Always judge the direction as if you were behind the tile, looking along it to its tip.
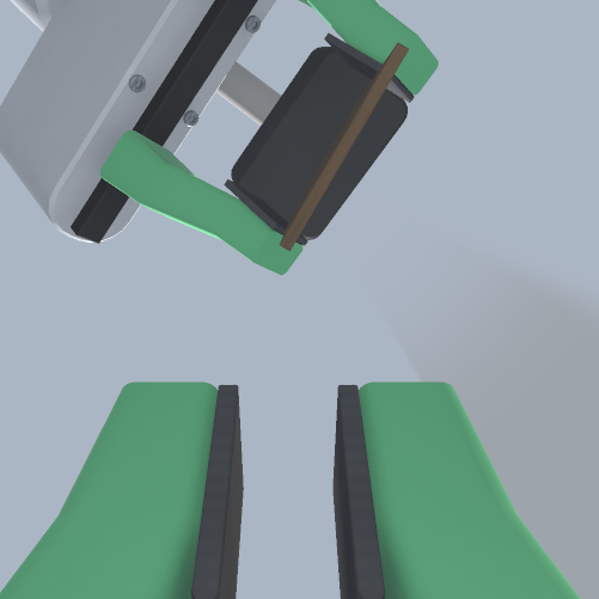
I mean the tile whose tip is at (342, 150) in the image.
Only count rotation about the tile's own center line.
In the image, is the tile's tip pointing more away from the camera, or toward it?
toward
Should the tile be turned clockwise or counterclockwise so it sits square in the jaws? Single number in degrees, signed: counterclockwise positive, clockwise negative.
6
